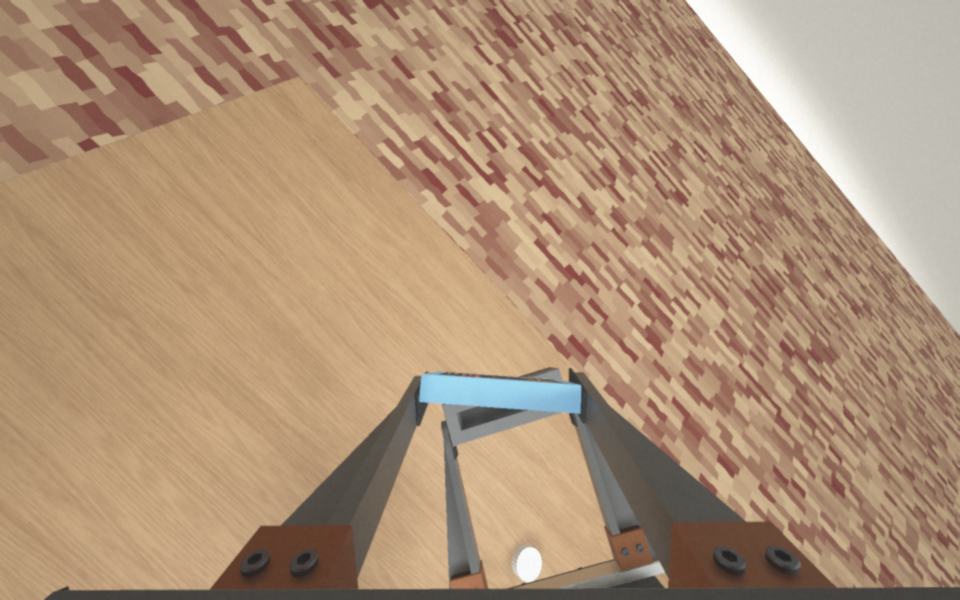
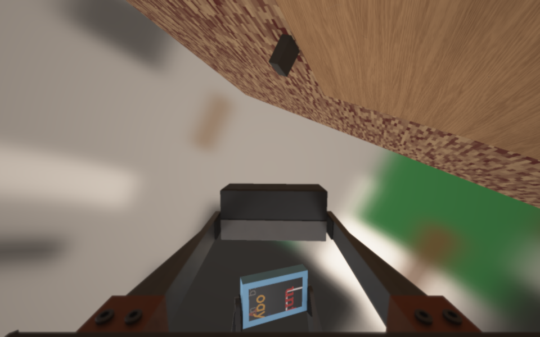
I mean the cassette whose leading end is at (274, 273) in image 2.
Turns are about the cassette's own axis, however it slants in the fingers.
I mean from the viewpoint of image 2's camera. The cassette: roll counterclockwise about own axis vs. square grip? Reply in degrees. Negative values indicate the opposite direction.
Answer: 5.1
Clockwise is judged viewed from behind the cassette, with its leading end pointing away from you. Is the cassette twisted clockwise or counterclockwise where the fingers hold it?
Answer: Clockwise
